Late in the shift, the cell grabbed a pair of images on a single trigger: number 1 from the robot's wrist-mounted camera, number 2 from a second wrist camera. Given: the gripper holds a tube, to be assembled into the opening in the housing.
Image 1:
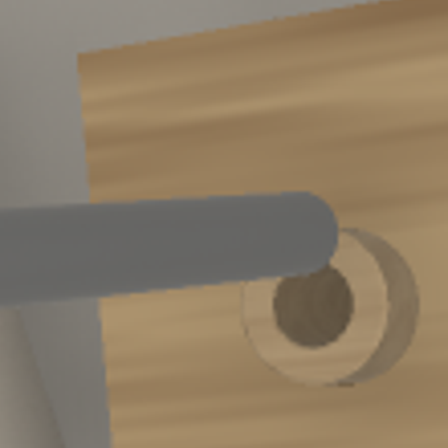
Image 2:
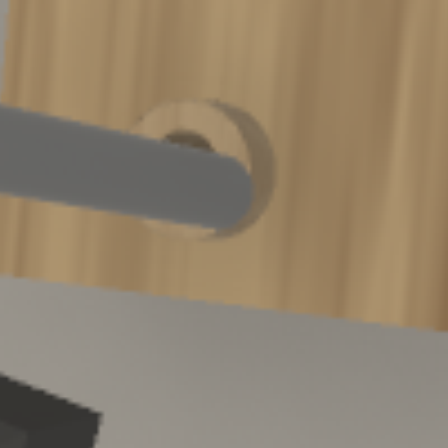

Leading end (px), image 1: (300, 233)
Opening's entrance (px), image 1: (311, 304)
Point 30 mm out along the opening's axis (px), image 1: (156, 298)
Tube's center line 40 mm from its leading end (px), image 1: (51, 253)
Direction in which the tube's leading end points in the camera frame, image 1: [0.58, -0.03, 0.81]
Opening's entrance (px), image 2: (181, 169)
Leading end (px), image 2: (218, 192)
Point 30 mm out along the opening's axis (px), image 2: (49, 163)
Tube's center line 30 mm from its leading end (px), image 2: (67, 162)
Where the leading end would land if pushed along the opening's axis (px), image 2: (236, 192)
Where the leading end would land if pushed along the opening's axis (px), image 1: (322, 235)

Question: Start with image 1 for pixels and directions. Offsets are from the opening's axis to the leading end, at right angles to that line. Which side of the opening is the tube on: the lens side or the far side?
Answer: the lens side

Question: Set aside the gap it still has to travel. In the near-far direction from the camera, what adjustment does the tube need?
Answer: Move it farther from the camera.

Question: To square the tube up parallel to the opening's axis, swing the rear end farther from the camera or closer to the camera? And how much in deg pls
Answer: Closer, 3.1°

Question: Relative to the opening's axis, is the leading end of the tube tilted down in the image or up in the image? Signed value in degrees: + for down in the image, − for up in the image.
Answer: -4.5
